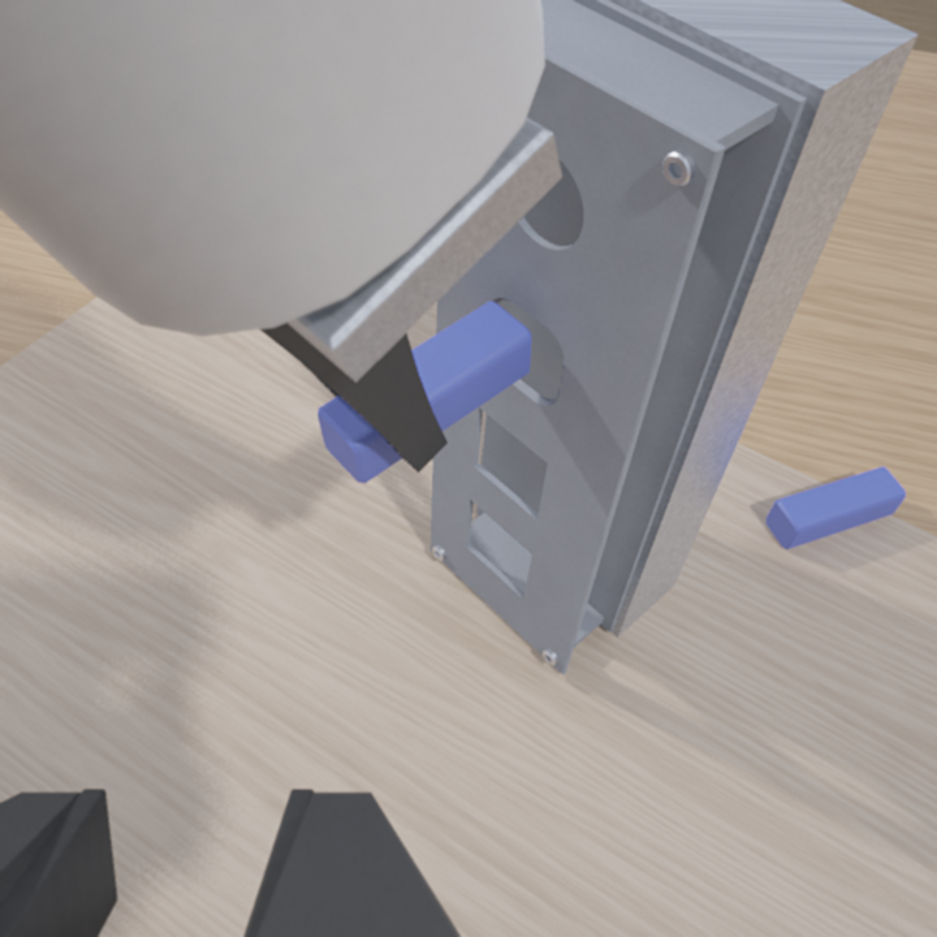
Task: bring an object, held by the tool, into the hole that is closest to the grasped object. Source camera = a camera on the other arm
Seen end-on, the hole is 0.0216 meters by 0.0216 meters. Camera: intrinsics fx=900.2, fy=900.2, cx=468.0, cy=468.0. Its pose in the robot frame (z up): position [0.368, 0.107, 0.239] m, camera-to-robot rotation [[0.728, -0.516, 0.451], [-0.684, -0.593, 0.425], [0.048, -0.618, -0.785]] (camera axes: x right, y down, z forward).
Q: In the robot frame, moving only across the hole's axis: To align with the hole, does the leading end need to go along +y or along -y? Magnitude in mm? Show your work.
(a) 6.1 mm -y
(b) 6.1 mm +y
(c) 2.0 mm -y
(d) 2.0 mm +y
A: Move down in the image ≈ 4.6 mm, along [0.00, -0.83, -0.56]
Move farther from the camera ≈ 3.2 mm, along [0.00, 0.56, -0.83]
y: 4.6 × -0.83 + 3.2 × 0.56 = -2.0 mm
So: c

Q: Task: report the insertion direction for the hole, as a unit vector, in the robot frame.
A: [1.00, 0.00, 0.00]

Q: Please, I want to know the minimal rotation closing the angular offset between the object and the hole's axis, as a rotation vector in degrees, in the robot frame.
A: [0, 5, 3]

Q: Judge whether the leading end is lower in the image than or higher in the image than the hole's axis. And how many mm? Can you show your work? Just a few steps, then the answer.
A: Leading end at [511, 336], hole at [523, 353]
Gap along the axis ≈ 2.3 mm
Pushed straight in, it lands at [519, 331]
Its miss has a component of 20.6 px up in the image
Scale that way ≈ 4.49 px/mm
Offset = 20.6 / 4.49 = 4.6 mm
So: higher, 4.6 mm

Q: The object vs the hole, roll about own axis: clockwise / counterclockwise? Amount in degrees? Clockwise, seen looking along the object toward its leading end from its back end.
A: 0°

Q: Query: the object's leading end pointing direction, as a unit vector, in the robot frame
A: [0.99, -0.05, 0.09]

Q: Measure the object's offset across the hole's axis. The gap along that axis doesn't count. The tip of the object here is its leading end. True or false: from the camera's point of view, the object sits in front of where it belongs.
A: True

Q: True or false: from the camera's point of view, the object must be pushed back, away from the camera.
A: True

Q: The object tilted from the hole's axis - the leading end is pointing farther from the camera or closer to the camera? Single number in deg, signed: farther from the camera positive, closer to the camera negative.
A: -6

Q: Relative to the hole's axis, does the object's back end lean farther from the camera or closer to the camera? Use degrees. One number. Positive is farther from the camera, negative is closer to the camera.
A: 6
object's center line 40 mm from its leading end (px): [365, 431]
